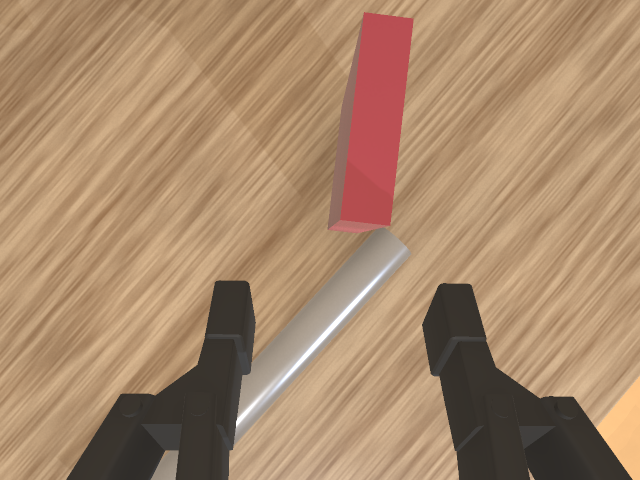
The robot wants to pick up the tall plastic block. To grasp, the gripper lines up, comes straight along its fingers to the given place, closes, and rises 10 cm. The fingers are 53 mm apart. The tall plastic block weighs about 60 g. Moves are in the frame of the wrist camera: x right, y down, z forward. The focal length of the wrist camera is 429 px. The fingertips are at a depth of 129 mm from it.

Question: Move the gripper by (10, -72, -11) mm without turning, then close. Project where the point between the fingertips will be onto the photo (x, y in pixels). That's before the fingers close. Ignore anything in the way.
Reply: (378, 47)

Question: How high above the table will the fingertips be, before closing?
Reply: 84 mm

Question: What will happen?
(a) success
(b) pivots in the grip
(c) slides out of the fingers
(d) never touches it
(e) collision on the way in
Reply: a
